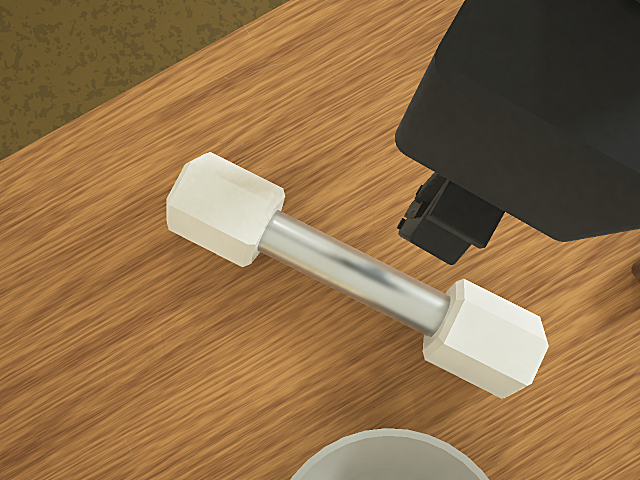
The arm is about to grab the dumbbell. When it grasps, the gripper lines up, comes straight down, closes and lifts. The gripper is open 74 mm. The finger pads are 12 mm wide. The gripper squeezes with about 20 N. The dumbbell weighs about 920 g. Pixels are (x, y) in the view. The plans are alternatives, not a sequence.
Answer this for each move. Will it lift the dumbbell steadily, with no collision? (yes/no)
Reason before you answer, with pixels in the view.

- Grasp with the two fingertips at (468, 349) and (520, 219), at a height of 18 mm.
Way in: a finger hits the dumbbell at (492, 360).
Answer: no

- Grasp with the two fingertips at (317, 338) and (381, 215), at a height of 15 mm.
Way in: clear.
The fingers overlap it by 17 mm from their tips.
Width at the pads: 23 mm
Once gripped, the pads press on it head-on.
Weight: about 920 g
Center of mass: (353, 272), 1 mm horizontally from the middle of where it's gripped
The pads can hold that.
Answer: yes

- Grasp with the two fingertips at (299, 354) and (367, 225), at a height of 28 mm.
Way in: clear.
The fingers overlap it by 5 mm from their tips.
They meet a corner or a slope.
That's too steep for friction to hold.
Answer: no
